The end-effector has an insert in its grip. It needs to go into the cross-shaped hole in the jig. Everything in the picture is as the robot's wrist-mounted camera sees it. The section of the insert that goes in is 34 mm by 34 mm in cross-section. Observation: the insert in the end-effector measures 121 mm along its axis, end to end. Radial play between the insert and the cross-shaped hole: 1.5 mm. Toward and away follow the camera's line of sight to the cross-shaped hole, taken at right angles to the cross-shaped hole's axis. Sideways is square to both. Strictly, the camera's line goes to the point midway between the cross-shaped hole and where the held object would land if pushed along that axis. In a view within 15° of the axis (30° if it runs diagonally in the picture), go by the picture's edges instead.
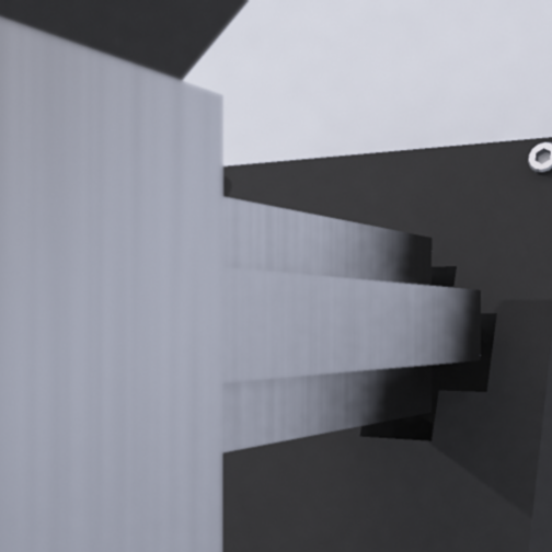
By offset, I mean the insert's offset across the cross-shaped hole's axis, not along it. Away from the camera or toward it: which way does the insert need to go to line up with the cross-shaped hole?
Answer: away

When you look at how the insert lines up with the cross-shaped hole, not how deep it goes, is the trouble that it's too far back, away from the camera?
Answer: No

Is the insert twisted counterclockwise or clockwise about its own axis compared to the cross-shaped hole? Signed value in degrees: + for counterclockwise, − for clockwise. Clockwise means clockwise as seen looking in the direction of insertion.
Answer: 0

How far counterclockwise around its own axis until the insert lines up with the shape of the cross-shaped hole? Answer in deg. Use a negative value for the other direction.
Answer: 0

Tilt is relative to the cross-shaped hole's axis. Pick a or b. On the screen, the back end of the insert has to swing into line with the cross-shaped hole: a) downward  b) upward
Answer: b

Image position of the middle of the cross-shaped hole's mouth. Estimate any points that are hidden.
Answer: (408, 350)

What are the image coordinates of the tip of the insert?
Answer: (401, 324)

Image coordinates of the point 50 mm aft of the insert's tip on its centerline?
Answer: (244, 324)

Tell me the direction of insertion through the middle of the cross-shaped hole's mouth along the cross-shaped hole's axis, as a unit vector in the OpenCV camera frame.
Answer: [0.41, 0.31, 0.86]

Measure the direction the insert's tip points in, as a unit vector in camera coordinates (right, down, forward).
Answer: [0.44, 0.00, 0.90]

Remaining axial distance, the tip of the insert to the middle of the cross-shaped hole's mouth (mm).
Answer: 9 mm

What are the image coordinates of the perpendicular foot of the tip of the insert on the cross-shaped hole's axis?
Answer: (388, 337)

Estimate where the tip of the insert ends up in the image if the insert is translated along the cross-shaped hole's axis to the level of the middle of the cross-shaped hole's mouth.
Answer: (420, 338)
